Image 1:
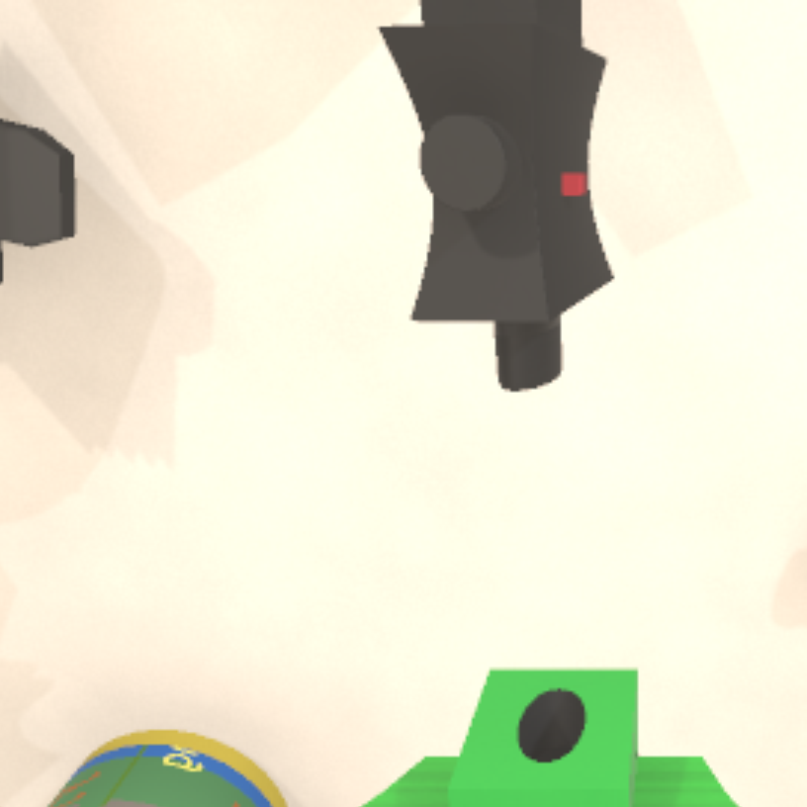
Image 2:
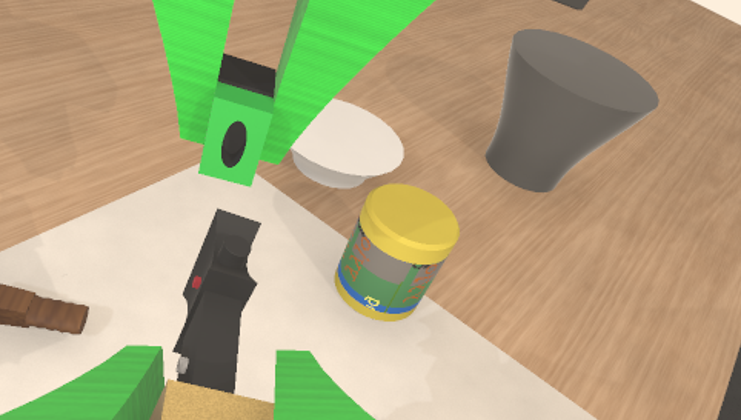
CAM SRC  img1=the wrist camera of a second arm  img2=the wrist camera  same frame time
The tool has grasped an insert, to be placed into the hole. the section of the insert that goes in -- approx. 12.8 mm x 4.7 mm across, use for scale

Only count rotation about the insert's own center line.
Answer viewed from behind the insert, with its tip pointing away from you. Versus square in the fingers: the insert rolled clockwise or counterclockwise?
Clockwise
